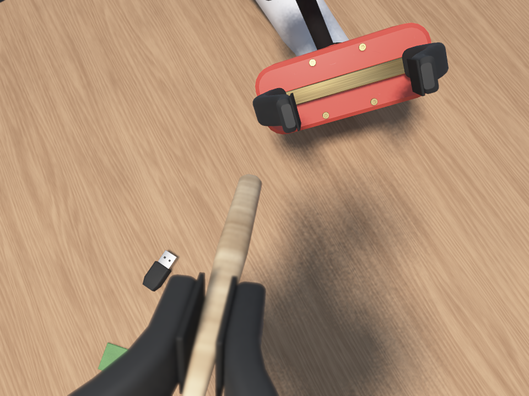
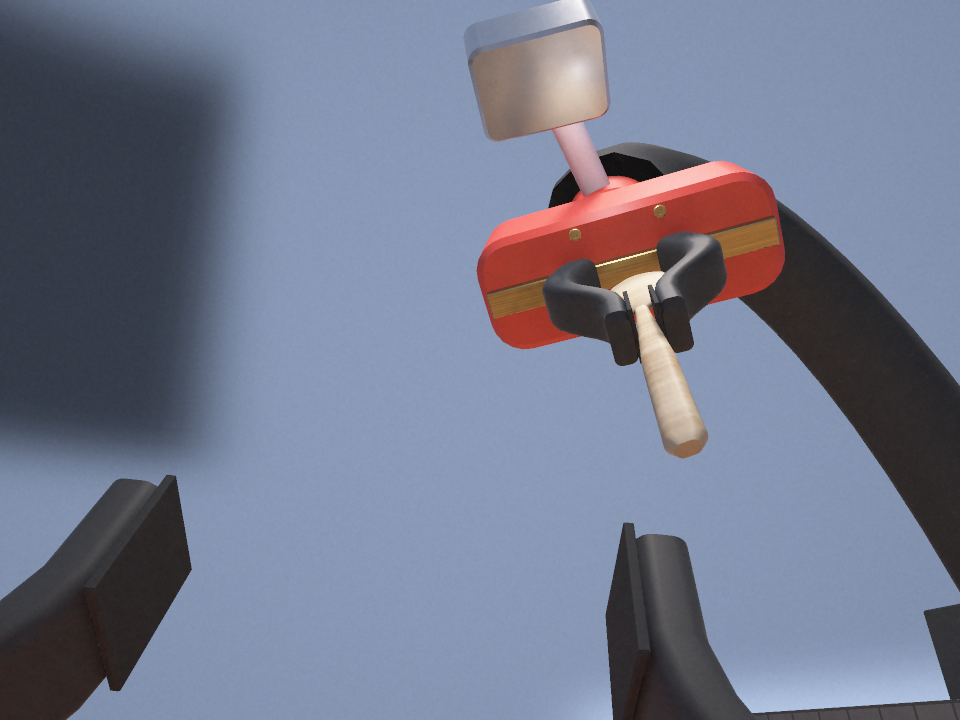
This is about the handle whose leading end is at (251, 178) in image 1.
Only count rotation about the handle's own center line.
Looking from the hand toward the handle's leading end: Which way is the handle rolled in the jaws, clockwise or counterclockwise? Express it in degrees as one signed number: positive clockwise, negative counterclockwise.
9

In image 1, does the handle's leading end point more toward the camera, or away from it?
Away

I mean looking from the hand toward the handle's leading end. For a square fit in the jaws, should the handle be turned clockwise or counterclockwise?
Counterclockwise

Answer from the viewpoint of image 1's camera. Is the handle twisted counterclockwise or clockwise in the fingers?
Clockwise

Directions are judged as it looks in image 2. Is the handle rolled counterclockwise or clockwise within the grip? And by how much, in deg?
9° counterclockwise
